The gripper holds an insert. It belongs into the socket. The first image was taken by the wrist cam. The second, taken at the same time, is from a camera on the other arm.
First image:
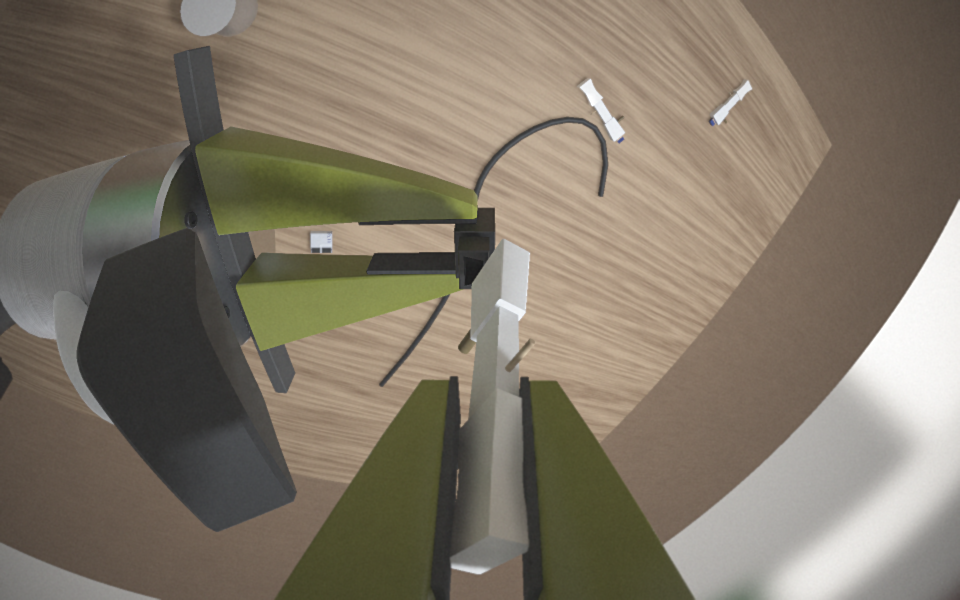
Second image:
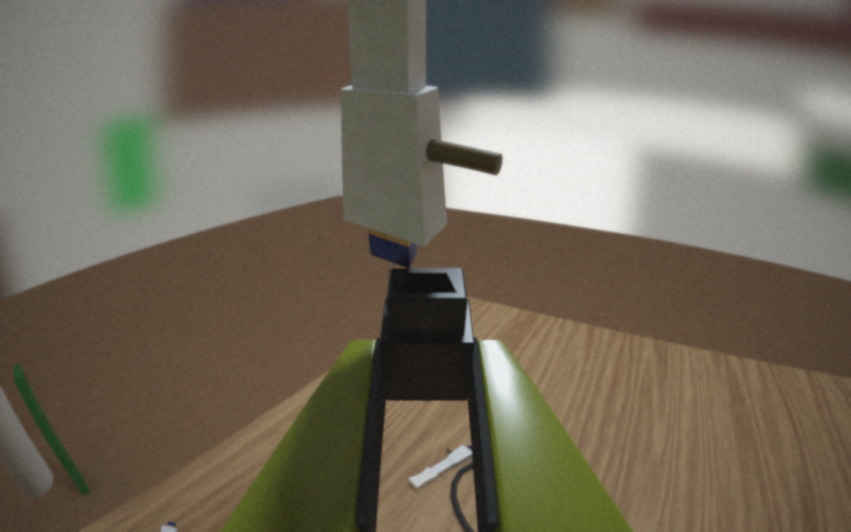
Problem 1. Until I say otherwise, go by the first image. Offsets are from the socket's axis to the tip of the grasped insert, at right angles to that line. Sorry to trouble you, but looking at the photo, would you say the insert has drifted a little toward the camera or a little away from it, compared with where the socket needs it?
toward
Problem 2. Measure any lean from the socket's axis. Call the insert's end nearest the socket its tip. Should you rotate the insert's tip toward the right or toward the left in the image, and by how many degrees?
Toward the left, 2°
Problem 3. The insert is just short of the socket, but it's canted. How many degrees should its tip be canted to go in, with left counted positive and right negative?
+2°
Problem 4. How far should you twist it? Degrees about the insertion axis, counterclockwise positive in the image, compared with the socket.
+30
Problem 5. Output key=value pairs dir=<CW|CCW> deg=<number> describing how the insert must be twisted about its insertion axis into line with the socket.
dir=CCW deg=30
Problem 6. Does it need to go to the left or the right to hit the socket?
left
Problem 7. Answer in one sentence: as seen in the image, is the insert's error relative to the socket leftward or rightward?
Its error is rightward.
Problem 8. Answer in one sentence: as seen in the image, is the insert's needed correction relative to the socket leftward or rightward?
Its needed correction is leftward.
